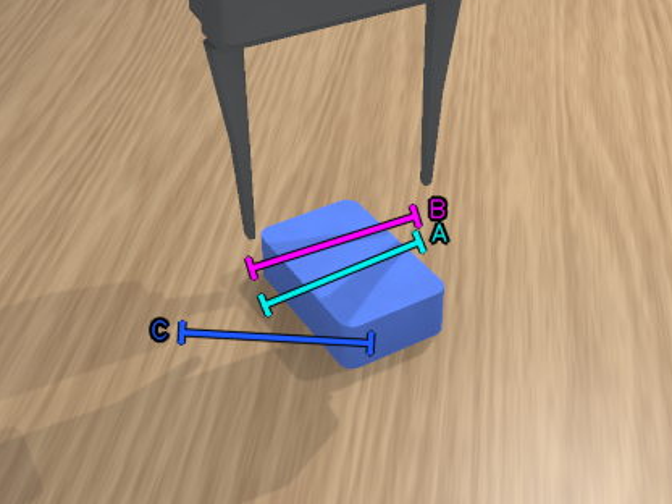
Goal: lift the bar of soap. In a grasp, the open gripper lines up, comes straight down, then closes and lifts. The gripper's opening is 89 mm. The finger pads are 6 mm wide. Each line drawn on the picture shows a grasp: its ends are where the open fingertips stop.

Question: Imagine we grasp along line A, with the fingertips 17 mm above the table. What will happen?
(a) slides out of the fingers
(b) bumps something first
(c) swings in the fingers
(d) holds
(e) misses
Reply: d
